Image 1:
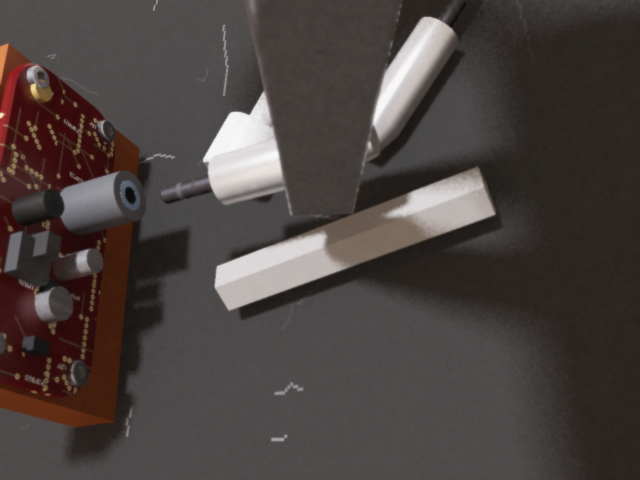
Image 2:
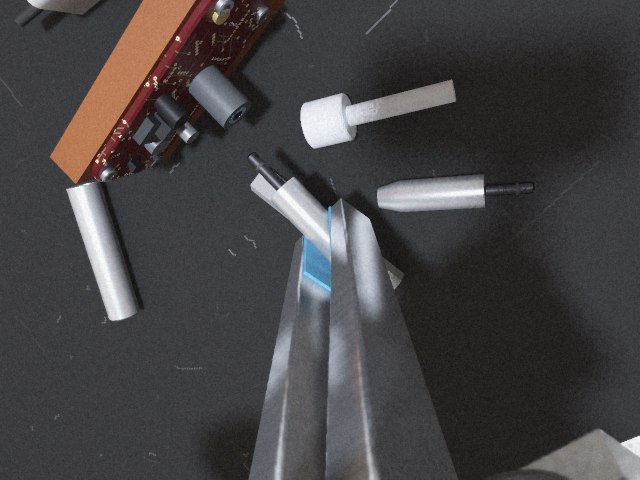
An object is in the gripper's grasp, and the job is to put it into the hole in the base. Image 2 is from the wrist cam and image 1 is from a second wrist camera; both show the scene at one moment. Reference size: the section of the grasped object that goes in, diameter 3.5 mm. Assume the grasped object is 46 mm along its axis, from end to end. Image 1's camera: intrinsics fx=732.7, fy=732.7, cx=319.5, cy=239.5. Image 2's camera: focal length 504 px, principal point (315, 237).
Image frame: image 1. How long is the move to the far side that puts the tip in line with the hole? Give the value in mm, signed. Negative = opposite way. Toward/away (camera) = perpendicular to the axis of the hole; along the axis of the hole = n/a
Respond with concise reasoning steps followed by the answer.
Image 1: tip at (163, 196), hole at (130, 195)
Image 2: tip at (249, 155), hole at (237, 115)
Let g be the gap along the axis, d the offset away from image 1's camera, and s the offset downward in image 1
s ≈ 2.1 mm
In image 1 it looks 6.4 mm out along the axis: 0.83 g + 0.56 d = 6.4
In image 2 it looks -5.6 mm across the axis (right is positive): 0.85 d - 0.53 s = -5.6
Solving: g = 11.3 mm, d = -5.3 mm
=> 5.3

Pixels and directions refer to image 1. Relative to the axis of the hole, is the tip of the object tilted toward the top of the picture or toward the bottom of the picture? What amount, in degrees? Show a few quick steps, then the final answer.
Tip at (163, 196)
30 mm back along its center line: (294, 160)
If it were straight, that would be at (294, 160)
The difference has a component of 0.0 px toward the top of the picture
At about 5.25 px/mm, that's 0.0 / 5.25 = 0.0 mm
Its rear end leans asin(0.0 / 30) = 0° that way
=> 0°

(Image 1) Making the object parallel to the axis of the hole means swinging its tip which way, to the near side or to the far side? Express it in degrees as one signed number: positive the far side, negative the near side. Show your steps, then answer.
If it were straight, the object would be seen about 58° from end-on
It's seen about 58° from end-on
Its rear end leans 58 - 58 = 0°
=> 0

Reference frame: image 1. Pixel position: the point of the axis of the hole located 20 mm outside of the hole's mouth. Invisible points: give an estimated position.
(208, 173)

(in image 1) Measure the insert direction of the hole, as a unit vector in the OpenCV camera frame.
[-0.91, 0.21, 0.36]

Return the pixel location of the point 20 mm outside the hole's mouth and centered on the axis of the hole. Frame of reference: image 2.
(283, 163)

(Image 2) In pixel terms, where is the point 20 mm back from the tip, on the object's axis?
(296, 203)

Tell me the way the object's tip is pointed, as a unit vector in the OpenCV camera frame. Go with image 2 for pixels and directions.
[-0.70, -0.72, 0.01]

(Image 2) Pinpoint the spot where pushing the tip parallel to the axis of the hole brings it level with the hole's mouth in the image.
(223, 128)

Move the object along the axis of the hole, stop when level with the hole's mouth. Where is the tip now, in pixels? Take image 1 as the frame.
(119, 208)
